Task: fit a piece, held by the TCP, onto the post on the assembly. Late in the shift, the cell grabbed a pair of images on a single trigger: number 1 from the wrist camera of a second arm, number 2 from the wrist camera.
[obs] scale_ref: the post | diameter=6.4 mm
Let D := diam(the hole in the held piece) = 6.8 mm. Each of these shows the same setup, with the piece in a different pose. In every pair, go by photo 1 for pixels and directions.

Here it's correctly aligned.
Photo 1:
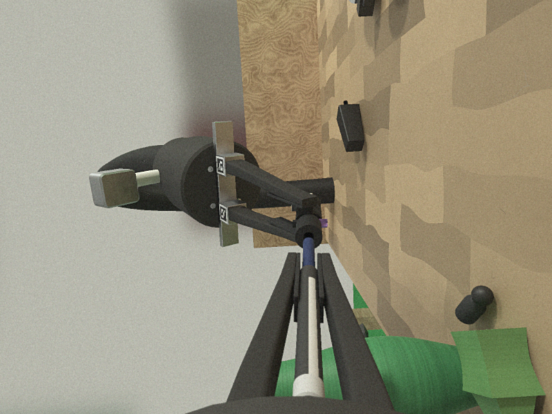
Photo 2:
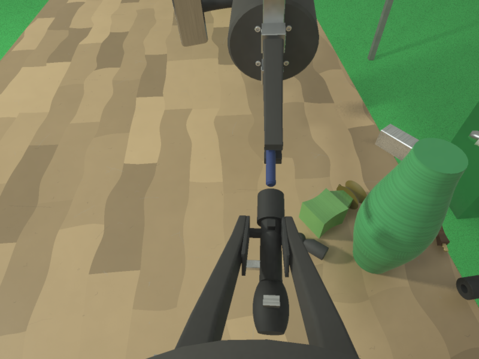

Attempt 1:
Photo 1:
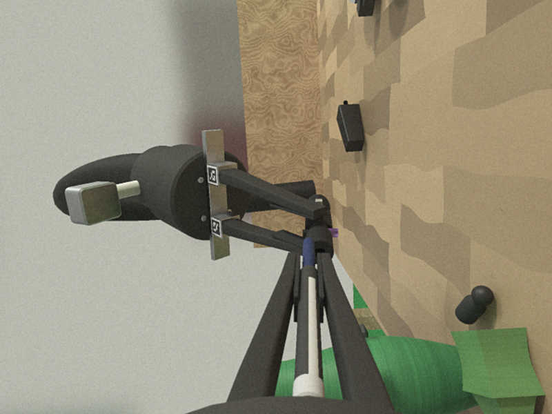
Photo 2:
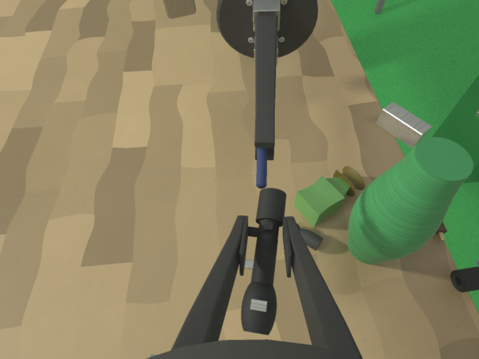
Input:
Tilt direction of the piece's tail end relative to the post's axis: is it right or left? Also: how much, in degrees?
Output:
right, 1 degree
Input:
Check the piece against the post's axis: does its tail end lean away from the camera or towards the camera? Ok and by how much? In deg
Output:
towards, 6 degrees
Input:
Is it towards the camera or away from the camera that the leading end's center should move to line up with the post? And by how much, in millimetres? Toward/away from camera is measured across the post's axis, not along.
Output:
towards, 7.4 mm
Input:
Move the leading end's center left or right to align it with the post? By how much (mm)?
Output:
left, 6.1 mm
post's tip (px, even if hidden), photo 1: x=308, y=242
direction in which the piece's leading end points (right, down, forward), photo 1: [-0.09, 0.39, -0.92]
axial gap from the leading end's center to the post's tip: 1.0 mm

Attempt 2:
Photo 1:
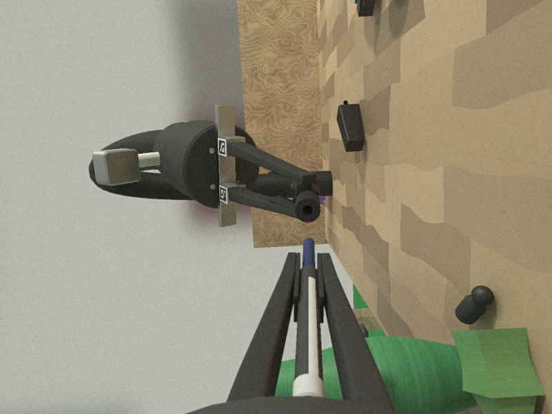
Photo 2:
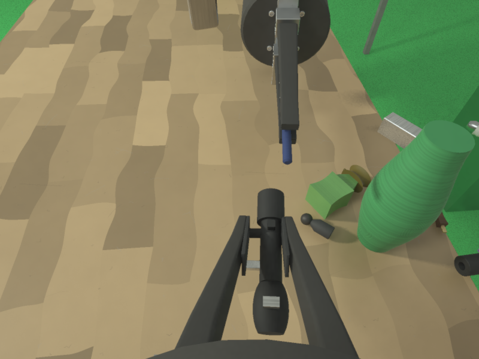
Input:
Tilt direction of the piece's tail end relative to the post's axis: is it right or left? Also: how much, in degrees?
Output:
0 degrees
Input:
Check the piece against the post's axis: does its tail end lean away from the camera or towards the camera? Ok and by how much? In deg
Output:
0 degrees
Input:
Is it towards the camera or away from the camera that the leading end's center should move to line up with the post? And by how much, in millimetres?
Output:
away, 11.0 mm
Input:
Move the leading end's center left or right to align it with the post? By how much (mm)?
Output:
right, 0.8 mm
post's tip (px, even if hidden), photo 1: x=308, y=242
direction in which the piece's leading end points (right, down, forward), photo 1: [-0.09, 0.29, -0.95]
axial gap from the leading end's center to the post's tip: 25.4 mm
